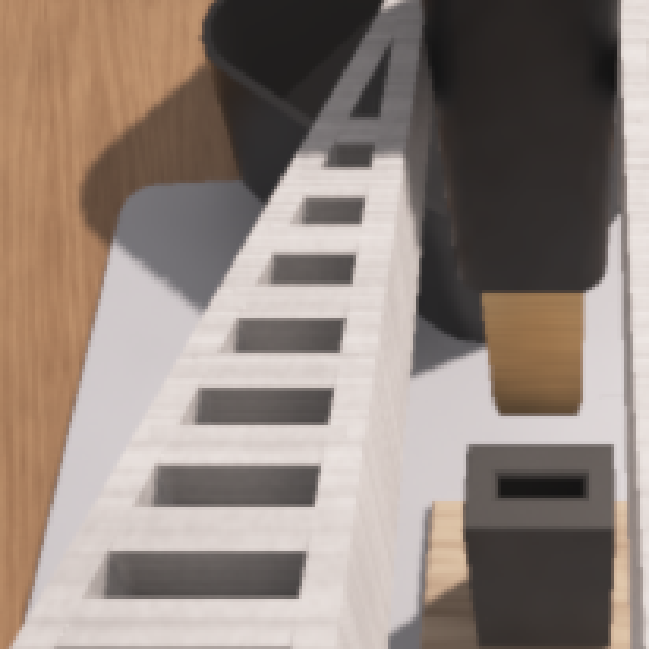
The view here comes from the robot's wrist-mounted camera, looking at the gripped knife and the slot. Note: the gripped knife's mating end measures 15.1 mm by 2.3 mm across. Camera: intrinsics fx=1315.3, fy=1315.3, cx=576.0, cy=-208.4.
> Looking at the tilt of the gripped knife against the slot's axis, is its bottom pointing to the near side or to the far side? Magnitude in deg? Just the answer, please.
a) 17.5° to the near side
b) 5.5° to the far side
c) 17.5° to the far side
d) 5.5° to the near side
b
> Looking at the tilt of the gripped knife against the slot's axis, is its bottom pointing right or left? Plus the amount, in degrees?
0.0°
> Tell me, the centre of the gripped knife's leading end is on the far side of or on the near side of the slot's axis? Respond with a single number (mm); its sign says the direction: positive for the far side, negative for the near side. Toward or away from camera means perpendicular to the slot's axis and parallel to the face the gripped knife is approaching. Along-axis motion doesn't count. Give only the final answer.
1.6
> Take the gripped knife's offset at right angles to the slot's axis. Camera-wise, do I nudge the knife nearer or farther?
nearer
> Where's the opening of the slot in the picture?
[540, 485]
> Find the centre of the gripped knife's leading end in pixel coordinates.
[538, 413]
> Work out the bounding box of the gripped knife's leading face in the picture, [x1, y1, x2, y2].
[499, 409, 577, 416]
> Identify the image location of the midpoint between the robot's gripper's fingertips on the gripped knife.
[524, 32]
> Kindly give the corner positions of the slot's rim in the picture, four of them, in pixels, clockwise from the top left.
[496, 475], [584, 475], [584, 495], [495, 495]
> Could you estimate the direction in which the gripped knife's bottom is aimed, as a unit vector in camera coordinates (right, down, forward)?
[-0.01, 0.70, 0.71]
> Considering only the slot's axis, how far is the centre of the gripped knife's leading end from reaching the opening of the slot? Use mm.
25.5 mm
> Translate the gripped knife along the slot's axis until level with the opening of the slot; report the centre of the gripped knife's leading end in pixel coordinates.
[540, 476]
